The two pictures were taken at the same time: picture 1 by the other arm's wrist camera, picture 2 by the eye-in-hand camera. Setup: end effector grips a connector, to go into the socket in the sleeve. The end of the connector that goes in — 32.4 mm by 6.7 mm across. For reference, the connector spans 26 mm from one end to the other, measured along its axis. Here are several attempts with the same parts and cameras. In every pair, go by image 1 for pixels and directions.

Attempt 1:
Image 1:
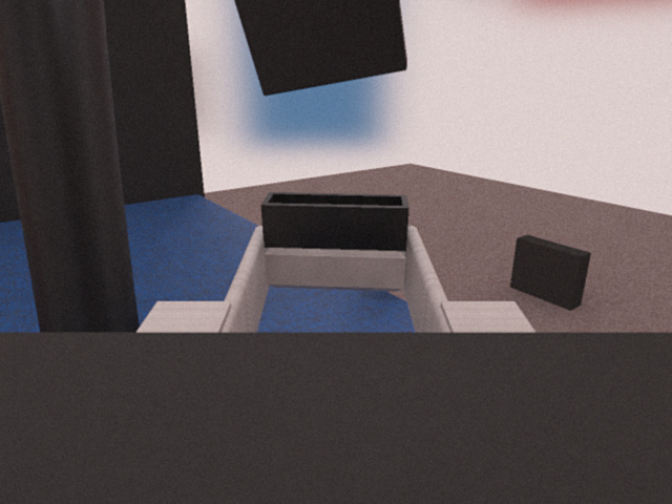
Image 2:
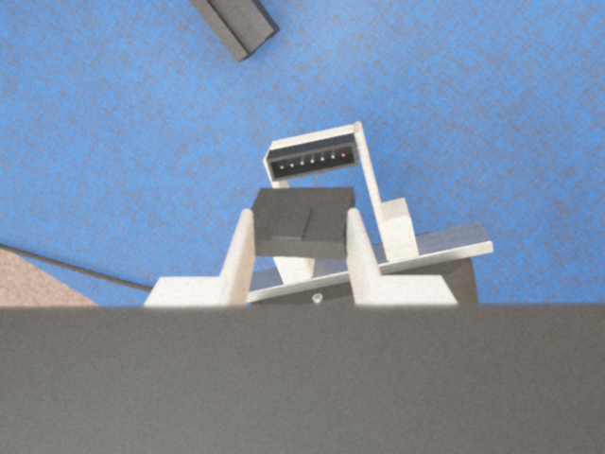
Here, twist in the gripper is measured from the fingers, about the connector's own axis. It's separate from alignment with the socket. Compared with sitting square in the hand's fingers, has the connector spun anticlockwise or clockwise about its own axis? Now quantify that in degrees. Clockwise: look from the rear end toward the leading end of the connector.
11° anticlockwise
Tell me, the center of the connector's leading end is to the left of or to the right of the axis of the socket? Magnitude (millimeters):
0.1 mm left
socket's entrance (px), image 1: [335, 199]
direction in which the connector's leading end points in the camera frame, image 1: [0.21, 0.79, 0.57]

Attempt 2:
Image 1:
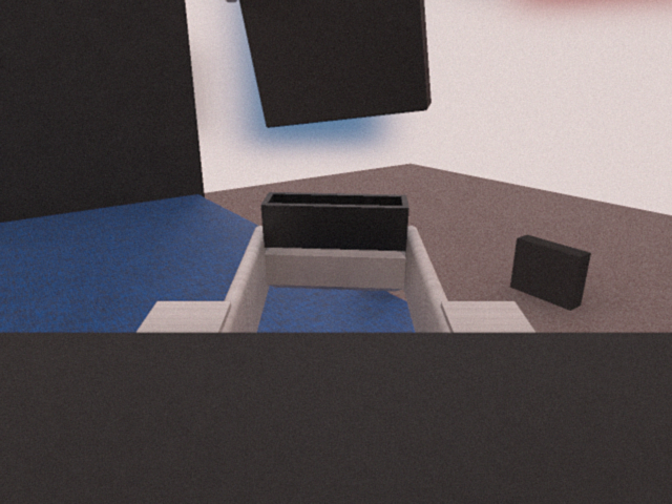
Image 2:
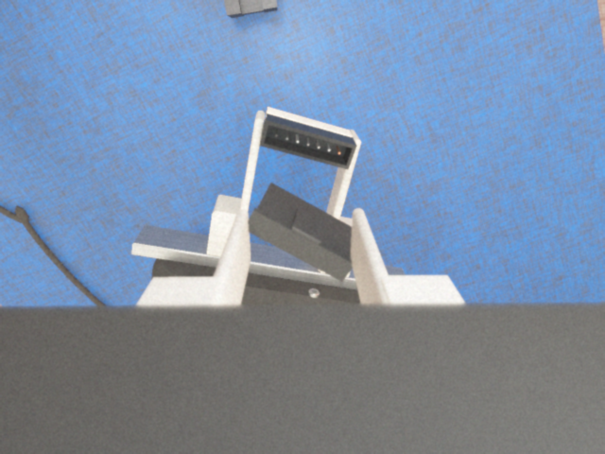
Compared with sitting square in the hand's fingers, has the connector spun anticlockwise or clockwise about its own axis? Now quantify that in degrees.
29° clockwise
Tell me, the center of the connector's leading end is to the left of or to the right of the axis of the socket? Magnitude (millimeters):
2.5 mm right
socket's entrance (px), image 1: [335, 199]
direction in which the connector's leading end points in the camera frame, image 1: [0.15, 0.90, 0.42]

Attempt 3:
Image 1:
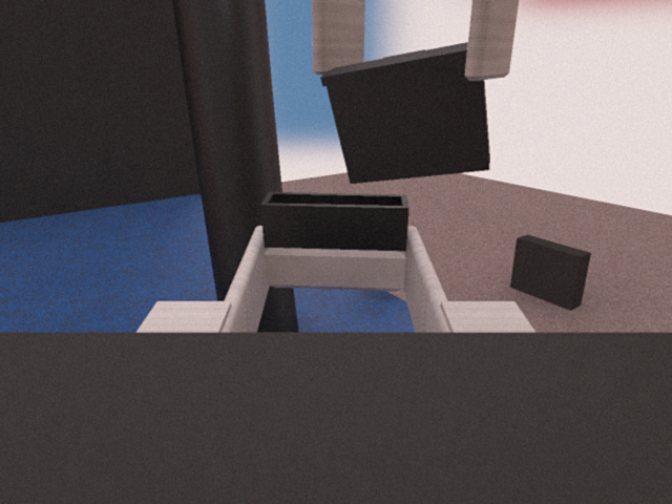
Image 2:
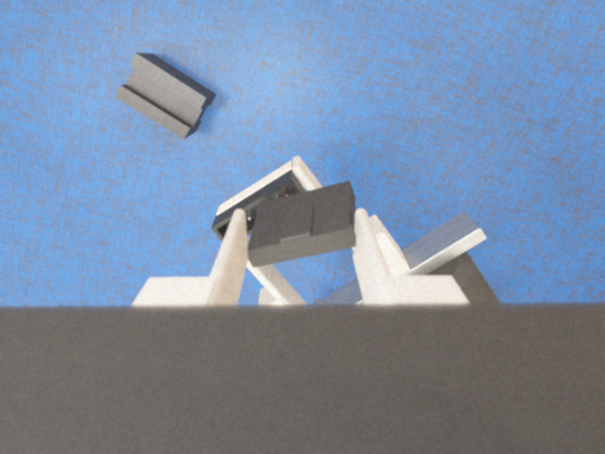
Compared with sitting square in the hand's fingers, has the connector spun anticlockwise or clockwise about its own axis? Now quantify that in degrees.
20° anticlockwise
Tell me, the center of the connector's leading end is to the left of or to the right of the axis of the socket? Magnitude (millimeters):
19.8 mm right
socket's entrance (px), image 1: [335, 199]
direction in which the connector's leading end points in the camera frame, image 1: [0.23, 0.82, 0.52]
